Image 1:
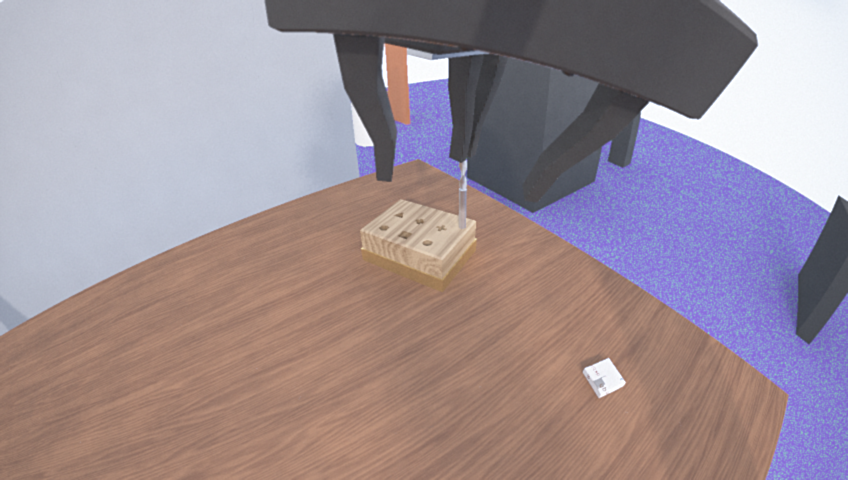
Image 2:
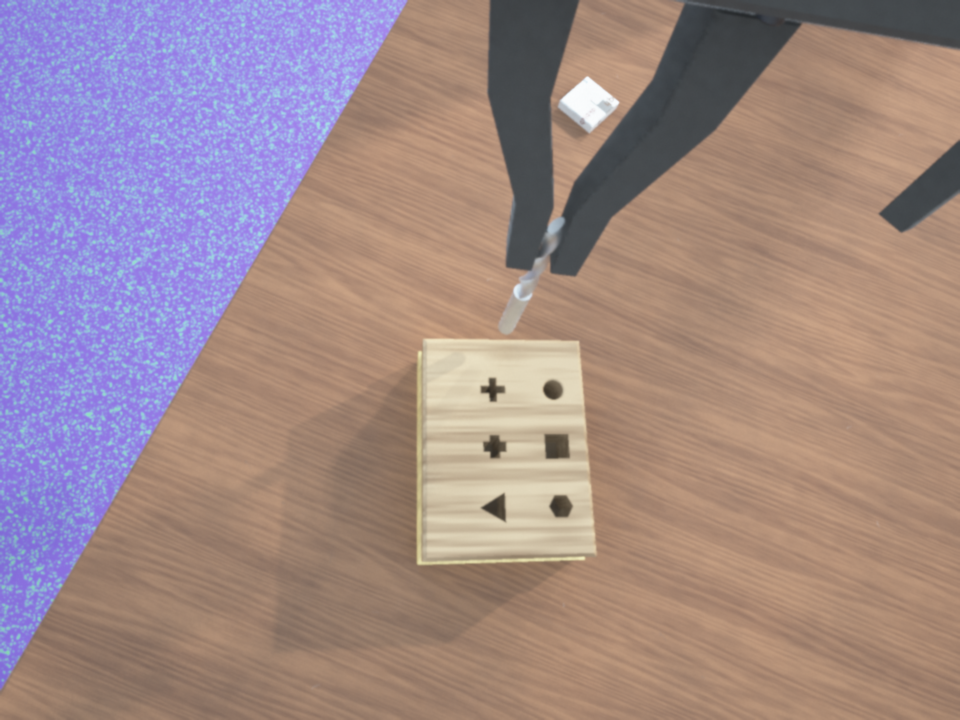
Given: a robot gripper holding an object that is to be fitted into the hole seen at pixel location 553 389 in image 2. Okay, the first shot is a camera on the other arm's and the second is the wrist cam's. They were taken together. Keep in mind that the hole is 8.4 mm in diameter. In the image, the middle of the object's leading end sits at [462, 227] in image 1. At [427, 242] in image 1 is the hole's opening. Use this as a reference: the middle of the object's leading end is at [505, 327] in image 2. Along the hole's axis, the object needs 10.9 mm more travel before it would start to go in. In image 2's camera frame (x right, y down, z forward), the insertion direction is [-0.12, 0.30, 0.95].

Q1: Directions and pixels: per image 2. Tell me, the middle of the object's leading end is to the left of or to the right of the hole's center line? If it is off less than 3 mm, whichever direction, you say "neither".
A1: Left
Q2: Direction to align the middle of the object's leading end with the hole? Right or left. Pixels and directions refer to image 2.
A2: Right
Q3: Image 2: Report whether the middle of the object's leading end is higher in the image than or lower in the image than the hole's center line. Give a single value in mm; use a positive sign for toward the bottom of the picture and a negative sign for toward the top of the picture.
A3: -22
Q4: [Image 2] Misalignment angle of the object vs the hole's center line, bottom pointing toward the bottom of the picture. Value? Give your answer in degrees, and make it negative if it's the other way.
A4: -1
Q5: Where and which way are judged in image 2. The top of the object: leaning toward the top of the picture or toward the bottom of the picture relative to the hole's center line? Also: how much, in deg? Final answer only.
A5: 1° down
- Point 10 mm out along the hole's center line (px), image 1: [427, 232]
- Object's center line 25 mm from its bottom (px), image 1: [462, 201]
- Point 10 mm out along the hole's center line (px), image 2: [559, 383]
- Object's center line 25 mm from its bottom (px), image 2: [517, 304]
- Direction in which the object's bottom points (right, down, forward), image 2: [-0.12, 0.28, 0.95]
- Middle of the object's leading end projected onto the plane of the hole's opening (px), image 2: [501, 336]
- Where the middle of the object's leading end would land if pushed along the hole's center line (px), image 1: [461, 237]
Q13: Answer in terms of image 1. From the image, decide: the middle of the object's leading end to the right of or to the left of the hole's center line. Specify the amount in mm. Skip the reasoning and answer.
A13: 30 mm right
